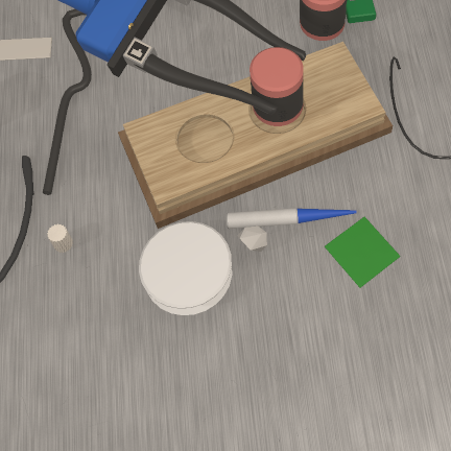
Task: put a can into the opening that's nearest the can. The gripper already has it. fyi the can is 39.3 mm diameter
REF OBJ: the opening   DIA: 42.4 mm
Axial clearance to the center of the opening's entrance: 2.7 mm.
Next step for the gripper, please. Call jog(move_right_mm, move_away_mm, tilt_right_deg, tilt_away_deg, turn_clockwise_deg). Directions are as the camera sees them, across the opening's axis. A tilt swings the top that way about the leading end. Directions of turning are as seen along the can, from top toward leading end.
jog(-0.6, -0.7, 0, 0, 0)
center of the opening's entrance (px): [277, 108]
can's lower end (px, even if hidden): [278, 106]
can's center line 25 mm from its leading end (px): [277, 88]
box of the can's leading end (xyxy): [255, 87, 300, 125]
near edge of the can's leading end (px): [278, 125]
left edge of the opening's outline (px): [250, 109]
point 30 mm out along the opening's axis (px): [276, 87]
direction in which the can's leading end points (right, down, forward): [-0.04, 0.51, 0.86]
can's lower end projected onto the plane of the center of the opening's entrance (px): [278, 107]
